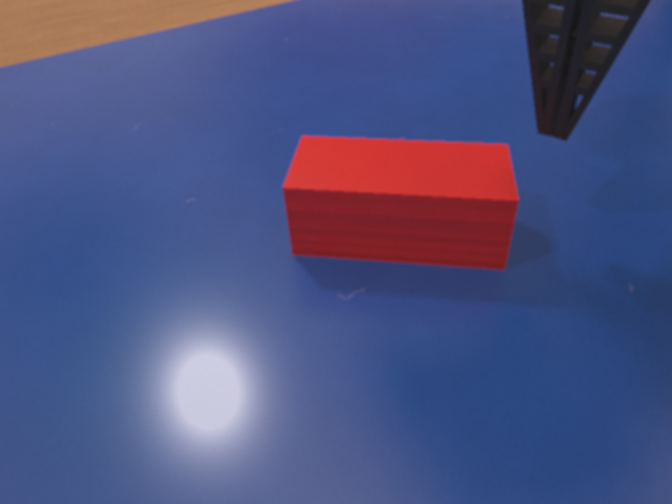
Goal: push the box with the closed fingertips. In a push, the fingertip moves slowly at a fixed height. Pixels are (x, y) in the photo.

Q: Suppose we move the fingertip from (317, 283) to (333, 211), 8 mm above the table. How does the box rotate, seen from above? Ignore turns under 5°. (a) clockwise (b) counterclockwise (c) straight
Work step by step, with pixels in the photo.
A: In the photo, it goes mostly up.
The center of mass is at (398, 200). Projected to the push's height, it's at (398, 213).
The push's line passes left of the center of mass.
Pushing up, left of the center of mass, turns it clockwise.
Answer: a
